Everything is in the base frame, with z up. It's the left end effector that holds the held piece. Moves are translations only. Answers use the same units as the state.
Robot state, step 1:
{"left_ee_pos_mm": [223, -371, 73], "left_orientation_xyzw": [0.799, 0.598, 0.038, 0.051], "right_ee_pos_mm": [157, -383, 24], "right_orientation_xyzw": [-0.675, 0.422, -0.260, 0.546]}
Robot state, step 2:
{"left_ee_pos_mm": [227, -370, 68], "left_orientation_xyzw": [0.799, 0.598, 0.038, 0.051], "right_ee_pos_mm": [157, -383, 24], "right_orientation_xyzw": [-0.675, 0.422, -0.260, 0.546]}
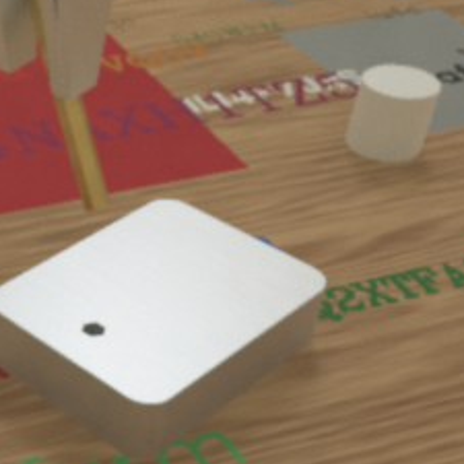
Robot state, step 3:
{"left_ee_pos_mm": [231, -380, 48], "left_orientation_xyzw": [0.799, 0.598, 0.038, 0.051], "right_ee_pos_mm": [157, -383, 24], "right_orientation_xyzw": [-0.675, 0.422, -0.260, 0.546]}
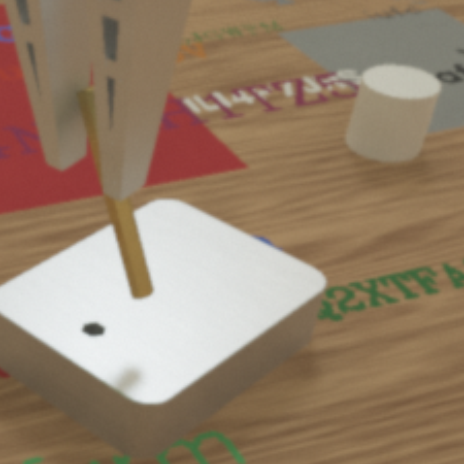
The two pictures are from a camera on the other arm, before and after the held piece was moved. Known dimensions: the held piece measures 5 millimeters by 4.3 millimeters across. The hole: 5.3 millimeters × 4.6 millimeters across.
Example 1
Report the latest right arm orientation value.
[-0.675, 0.422, -0.260, 0.546]

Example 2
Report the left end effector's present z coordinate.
48

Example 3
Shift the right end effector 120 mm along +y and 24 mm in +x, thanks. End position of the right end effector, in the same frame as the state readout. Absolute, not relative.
[181, -263, 24]
